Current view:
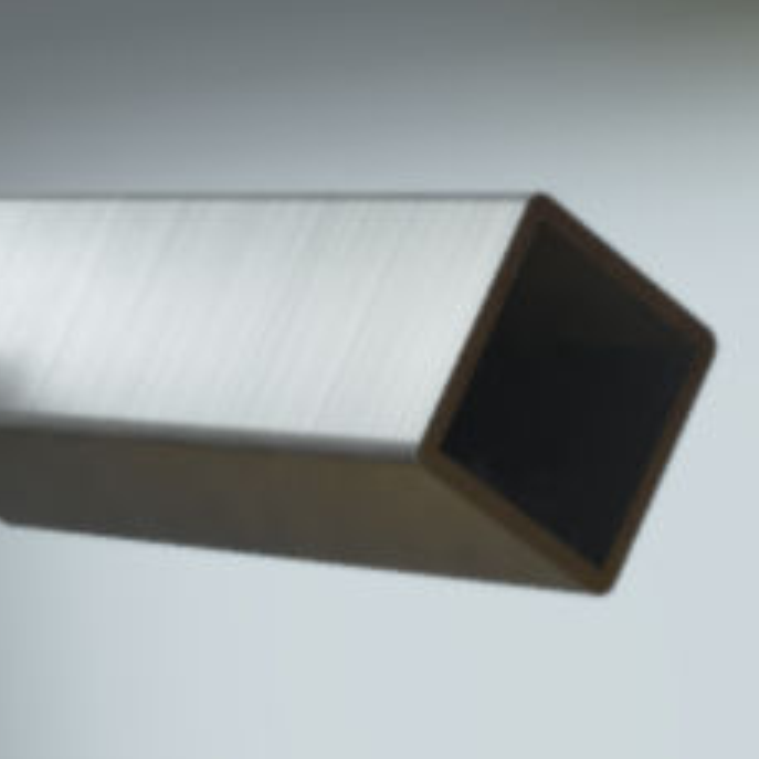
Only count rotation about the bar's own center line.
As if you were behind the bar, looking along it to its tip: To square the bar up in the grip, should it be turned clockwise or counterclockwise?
clockwise
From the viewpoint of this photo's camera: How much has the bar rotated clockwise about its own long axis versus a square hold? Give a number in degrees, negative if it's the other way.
26
